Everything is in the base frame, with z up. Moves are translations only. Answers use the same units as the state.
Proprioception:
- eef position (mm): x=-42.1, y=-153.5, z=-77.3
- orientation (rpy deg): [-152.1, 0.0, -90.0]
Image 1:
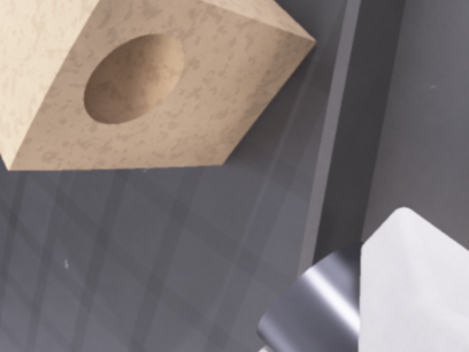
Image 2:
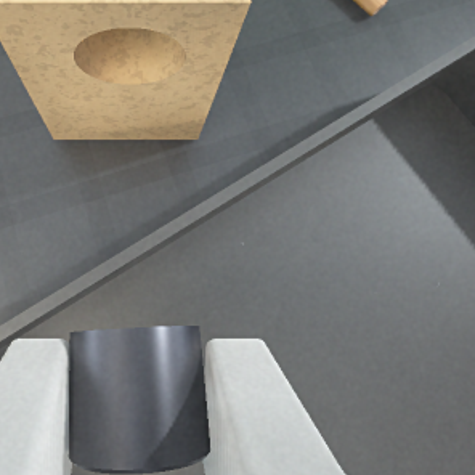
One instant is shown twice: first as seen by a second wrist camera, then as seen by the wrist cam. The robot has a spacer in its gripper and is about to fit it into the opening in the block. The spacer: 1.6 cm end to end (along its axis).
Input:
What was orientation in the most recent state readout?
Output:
[-152.1, 0.0, -90.0]
